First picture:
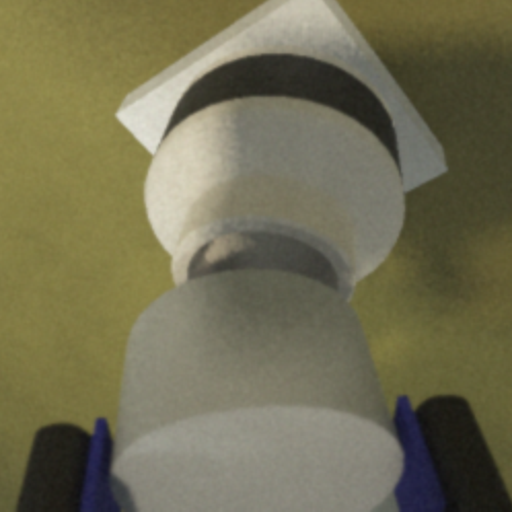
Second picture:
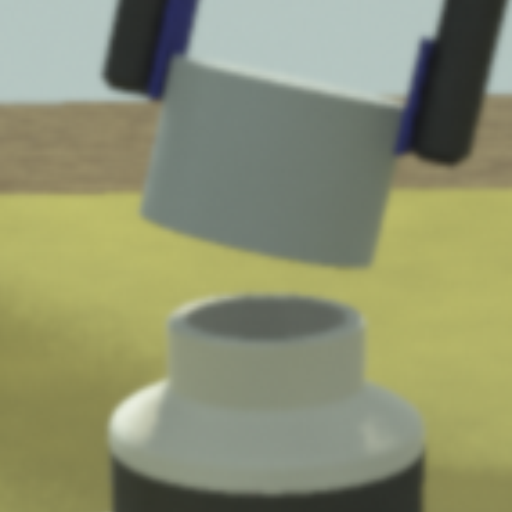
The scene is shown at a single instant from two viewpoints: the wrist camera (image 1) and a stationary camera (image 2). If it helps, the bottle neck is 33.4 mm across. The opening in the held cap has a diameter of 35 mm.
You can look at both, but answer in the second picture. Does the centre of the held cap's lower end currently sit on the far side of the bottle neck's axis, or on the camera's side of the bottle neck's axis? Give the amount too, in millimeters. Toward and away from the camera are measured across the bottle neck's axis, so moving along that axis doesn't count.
3 mm to the camera's side
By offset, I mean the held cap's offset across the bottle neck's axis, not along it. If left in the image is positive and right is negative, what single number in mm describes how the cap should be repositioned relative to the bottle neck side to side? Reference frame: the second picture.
-2 mm
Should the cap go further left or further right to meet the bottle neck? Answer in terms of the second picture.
right
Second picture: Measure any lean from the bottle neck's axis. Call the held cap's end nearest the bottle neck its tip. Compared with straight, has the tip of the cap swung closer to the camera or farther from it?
closer
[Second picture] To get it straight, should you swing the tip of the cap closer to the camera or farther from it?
farther
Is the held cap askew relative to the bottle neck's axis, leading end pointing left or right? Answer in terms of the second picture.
left
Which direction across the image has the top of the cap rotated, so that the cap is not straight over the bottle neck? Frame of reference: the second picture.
Right
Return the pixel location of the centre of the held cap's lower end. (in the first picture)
(246, 356)
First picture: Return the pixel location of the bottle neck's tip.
(262, 284)
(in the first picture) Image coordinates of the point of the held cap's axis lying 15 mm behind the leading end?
(252, 425)
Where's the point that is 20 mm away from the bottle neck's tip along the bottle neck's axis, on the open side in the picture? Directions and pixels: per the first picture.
(247, 376)
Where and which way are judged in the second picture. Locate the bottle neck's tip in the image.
(265, 316)
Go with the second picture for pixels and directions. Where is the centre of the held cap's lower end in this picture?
(254, 239)
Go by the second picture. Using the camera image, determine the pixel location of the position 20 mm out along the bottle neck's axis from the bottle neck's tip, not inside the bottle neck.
(264, 201)
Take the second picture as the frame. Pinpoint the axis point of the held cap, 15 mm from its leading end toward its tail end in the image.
(275, 151)
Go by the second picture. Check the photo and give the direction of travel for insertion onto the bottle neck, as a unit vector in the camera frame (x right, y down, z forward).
[0.03, 0.97, 0.25]
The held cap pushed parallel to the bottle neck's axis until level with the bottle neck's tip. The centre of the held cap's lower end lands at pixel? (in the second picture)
(255, 321)
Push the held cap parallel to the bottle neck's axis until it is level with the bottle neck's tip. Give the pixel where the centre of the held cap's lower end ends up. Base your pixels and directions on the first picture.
(256, 295)
